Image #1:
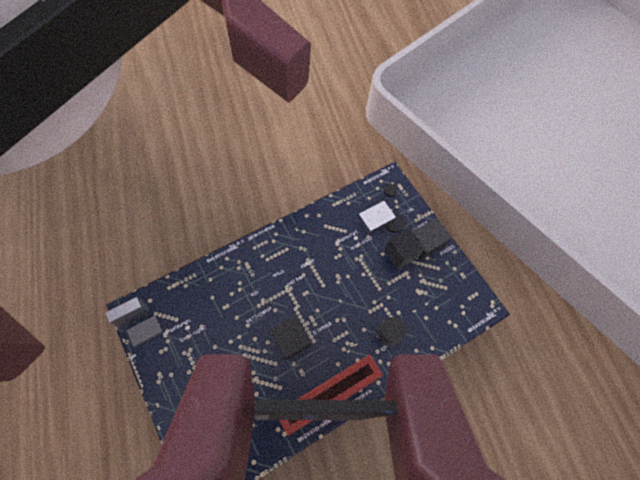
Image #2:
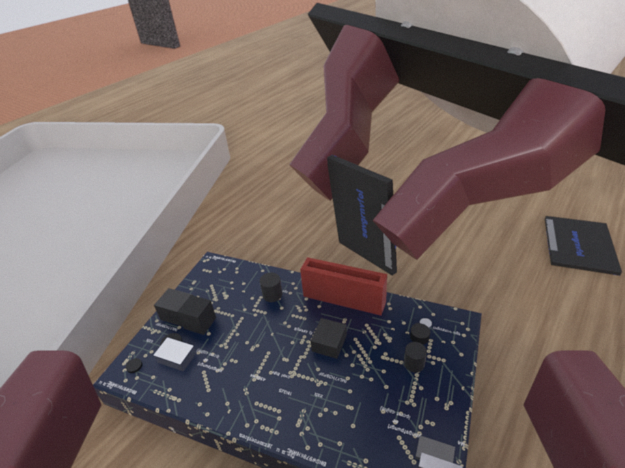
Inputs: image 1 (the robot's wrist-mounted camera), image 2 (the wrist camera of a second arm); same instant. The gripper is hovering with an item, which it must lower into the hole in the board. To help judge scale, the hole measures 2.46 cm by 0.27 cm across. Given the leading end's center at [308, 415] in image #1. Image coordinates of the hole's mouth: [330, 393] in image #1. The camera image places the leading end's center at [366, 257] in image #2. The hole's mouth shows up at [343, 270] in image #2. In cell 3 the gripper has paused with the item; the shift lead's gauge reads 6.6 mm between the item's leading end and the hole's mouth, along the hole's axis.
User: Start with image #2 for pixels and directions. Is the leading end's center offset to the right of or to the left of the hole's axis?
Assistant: Right

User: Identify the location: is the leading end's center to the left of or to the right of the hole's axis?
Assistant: Right

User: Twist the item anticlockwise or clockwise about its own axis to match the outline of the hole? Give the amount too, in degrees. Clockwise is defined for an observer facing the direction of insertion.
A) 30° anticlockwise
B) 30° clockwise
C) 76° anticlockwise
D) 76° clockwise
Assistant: A

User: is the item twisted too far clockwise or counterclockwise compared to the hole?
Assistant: clockwise

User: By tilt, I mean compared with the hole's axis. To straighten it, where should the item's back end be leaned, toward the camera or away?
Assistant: It should be leaned toward the camera.

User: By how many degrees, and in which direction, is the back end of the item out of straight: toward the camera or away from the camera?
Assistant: 2°, away from the camera

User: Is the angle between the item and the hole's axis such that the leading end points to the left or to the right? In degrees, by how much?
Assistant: 5° right

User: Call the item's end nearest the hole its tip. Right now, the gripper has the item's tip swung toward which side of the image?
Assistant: Right

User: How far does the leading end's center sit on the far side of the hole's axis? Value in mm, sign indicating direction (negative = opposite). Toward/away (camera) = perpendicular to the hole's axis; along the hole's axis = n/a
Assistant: -1

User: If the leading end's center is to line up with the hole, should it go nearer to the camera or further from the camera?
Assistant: Further
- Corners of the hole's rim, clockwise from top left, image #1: [285, 415], [368, 363], [374, 372], [290, 425]
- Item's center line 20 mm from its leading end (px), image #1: [319, 410]
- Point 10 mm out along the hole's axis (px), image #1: [333, 391]
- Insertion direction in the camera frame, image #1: [-0.04, 0.39, 0.92]
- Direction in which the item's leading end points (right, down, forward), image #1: [-0.13, 0.43, 0.90]
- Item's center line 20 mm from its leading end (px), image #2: [361, 204]
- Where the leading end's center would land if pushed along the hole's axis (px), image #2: [366, 272]
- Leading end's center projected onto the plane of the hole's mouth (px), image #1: [308, 415]

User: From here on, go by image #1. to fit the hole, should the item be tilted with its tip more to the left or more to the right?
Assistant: right

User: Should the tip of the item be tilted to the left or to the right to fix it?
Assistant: The tip should be tilted to the right.
